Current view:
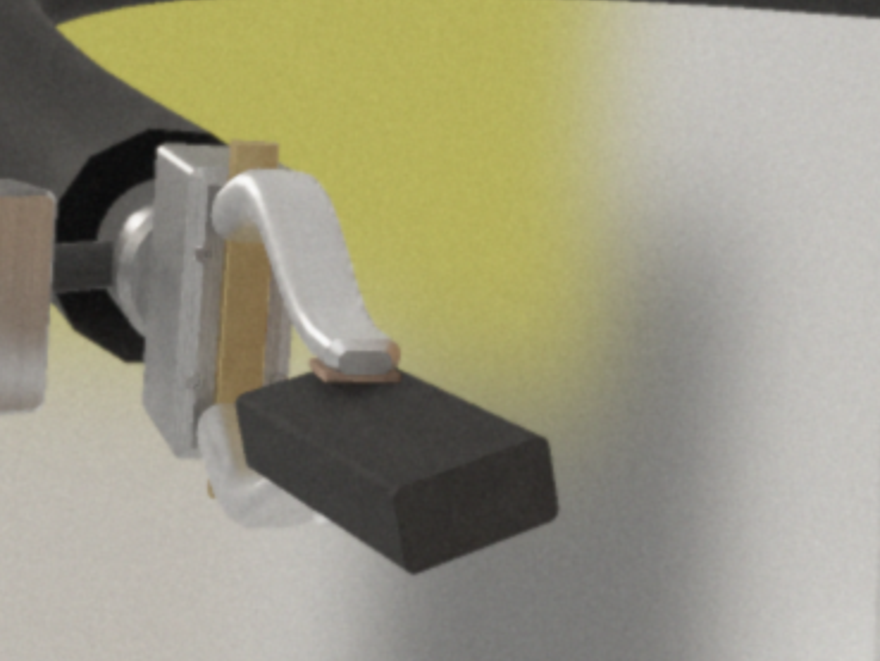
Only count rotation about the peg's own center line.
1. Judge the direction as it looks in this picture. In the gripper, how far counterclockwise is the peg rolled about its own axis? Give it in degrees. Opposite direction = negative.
15.0
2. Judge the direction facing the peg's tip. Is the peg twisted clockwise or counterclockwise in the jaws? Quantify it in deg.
Counterclockwise, 15.0 degrees
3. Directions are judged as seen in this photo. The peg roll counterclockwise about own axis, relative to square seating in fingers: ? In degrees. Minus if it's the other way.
15.0
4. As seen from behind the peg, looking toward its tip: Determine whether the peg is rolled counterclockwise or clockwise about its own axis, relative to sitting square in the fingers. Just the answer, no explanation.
Clockwise
